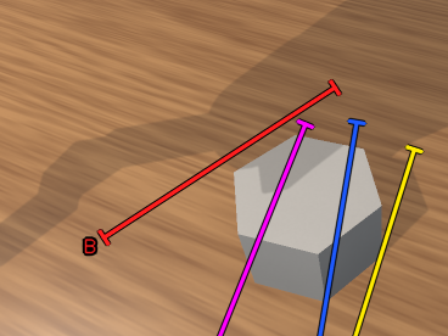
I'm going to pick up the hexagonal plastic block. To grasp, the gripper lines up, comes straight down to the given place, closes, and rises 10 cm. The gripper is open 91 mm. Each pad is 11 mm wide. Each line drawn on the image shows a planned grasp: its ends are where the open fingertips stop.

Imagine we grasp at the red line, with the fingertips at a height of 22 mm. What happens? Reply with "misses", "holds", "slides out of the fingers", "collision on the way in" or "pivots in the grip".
misses
